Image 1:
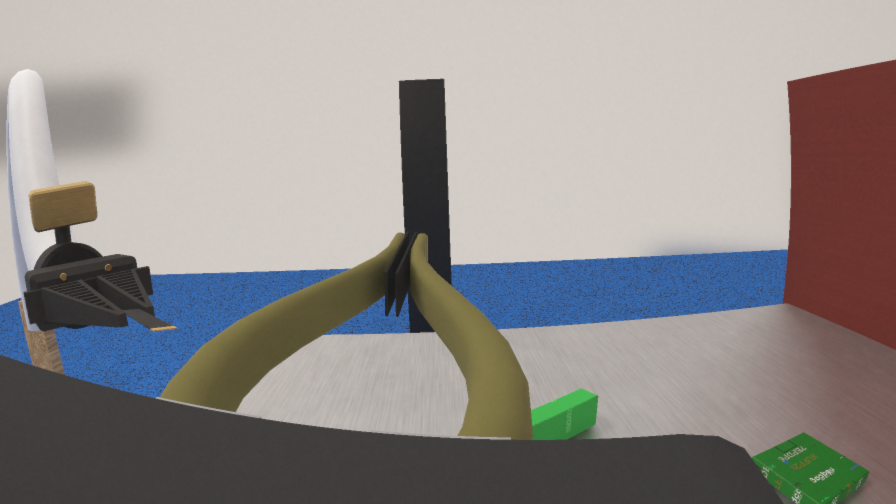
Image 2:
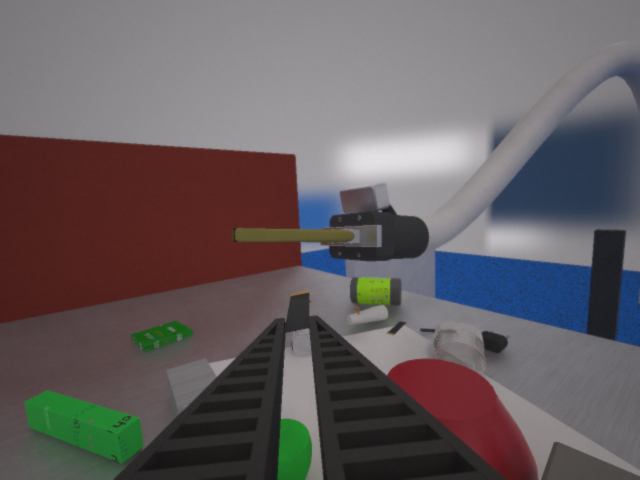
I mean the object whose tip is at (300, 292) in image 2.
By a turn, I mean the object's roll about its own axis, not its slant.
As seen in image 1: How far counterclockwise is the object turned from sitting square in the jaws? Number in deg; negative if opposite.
-8
